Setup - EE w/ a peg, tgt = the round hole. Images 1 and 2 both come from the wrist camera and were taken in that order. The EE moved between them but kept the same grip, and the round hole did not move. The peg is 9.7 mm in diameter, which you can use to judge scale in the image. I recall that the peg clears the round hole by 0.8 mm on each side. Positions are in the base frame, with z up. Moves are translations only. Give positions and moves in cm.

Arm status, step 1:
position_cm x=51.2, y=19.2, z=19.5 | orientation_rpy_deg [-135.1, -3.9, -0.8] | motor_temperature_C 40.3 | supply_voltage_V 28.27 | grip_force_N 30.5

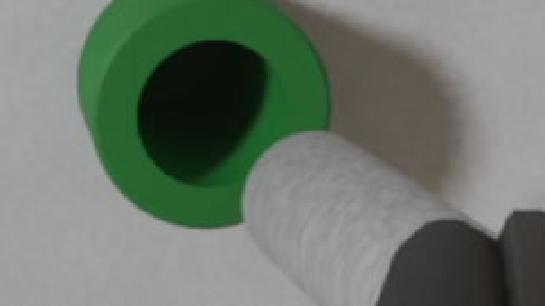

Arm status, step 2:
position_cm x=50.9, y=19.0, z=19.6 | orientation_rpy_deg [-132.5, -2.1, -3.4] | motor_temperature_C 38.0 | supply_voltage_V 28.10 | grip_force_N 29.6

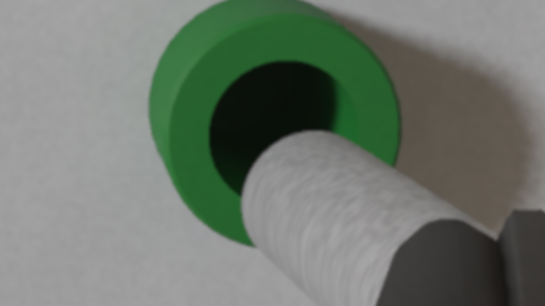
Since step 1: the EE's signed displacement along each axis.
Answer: x=-0.3, y=-0.2, z=0.1
